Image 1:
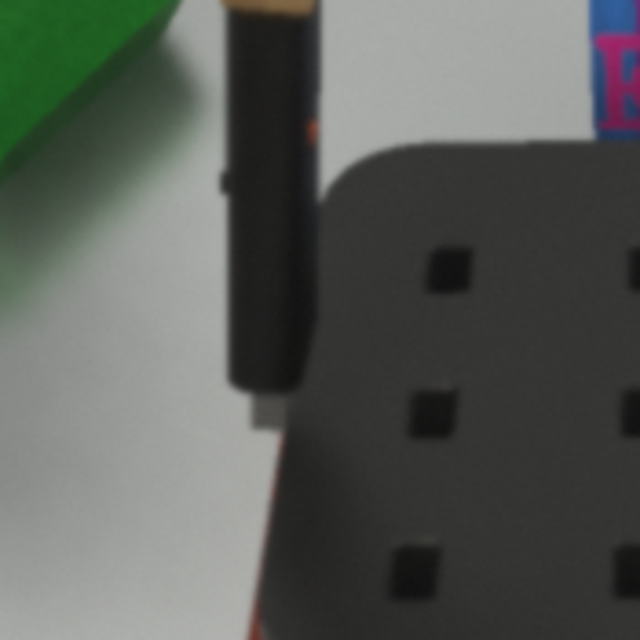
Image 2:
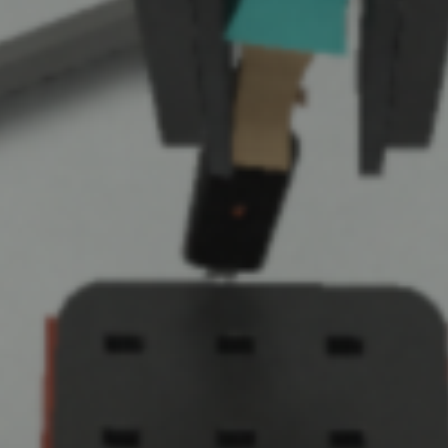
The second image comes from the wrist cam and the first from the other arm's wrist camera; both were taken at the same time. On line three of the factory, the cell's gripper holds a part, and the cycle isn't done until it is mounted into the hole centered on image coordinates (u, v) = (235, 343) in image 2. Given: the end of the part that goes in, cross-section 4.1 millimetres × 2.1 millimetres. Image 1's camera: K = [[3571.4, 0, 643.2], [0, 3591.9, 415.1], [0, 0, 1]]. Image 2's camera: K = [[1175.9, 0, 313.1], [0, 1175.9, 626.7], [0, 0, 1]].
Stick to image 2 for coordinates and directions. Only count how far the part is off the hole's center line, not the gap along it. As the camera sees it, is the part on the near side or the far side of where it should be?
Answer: the far side
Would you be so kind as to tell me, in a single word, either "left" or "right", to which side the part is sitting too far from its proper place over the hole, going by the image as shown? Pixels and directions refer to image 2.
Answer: left
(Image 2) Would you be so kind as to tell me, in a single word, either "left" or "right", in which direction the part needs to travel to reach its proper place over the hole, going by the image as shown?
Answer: right
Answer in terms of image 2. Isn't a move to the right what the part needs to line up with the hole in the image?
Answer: Yes
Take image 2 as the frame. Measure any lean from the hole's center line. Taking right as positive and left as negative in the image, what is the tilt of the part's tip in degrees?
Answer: -6°
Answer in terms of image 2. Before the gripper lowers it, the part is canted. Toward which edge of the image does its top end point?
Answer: Right
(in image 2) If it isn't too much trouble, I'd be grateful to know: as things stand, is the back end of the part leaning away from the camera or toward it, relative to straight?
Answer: Toward
